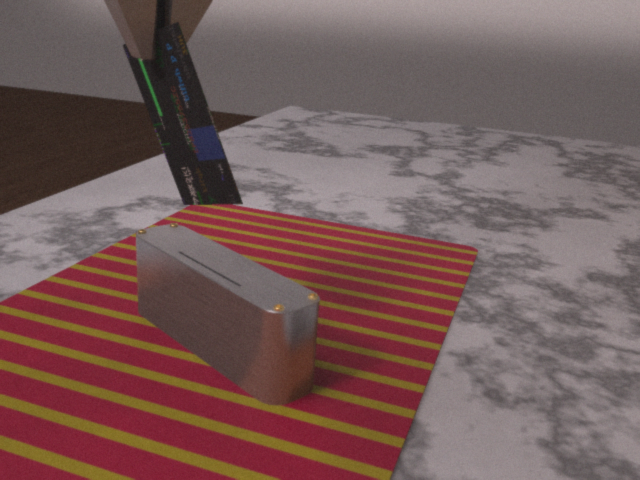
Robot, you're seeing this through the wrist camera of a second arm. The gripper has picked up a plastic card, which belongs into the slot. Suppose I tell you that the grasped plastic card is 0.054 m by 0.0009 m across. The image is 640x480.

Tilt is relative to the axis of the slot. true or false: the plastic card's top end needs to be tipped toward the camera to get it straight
true
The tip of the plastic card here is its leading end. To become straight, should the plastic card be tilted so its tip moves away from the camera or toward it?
It should be tilted so its tip moves away from the camera.
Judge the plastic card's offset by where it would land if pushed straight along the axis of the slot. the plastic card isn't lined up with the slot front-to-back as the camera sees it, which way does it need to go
forward, toward the camera
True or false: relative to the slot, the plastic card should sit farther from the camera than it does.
False
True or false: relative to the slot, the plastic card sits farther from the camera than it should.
True
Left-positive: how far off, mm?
-2 mm
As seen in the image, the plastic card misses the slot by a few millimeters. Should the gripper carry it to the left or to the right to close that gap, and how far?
To the left, 2 mm
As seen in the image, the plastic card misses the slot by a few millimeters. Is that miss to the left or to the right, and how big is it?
To the right, 2 mm
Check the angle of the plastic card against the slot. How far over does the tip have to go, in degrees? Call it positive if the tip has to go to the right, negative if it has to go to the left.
-20°
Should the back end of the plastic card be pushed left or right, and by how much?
Right, 20°
